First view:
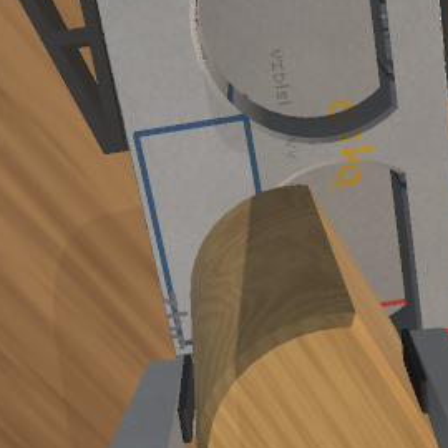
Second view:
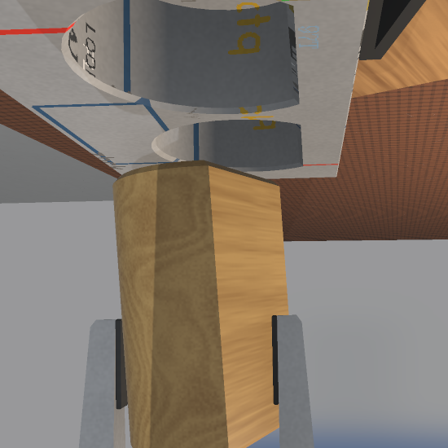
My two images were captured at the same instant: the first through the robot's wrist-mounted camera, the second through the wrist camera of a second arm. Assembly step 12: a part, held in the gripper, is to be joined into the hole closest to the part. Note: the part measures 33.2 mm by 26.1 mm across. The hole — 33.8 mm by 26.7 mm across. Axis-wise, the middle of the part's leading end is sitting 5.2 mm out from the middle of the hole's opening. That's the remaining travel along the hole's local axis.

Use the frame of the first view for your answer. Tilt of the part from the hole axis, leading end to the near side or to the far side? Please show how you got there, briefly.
If it were straight, the part would be seen about 20° from end-on
It's seen about 23° from end-on
Its back end leans 23 - 20 = 3° to the far side, so its leading end points to the near side
Final answer: near side
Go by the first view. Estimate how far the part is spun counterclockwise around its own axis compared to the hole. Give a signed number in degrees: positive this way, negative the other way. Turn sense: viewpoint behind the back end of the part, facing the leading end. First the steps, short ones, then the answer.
Across its leading end, its midline runs from [233, 326] to [365, 248]
Matched to the hole, that would run from [222, 301] to [374, 274]
So it's rolled about 22° counterclockwise
Final answer: 22
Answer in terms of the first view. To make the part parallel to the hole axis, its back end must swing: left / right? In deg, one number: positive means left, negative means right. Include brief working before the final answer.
Leading end at [298, 287]
30 mm back along its center line: [322, 375]
If it were straight, that would be at [310, 366]
The difference has a component of 10.6 px right
At about 7.74 px/mm, that's 10.6 / 7.74 = 1.4 mm
Its back end leans asin(1.4 / 30) = 3° that way, so its leading end points left
Final answer: 3
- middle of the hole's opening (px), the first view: [349, 269]
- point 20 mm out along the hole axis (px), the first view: [362, 315]
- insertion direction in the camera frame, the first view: [-0.08, -0.43, 0.90]
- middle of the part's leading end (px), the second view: [203, 177]
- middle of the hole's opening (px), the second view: [246, 149]
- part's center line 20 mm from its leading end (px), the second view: [211, 282]
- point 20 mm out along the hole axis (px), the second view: [248, 254]
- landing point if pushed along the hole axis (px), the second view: [203, 150]
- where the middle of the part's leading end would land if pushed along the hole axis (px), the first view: [297, 276]
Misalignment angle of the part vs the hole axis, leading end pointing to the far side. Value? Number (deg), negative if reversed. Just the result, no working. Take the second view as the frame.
-2
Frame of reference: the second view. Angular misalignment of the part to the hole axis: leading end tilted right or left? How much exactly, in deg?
3° left
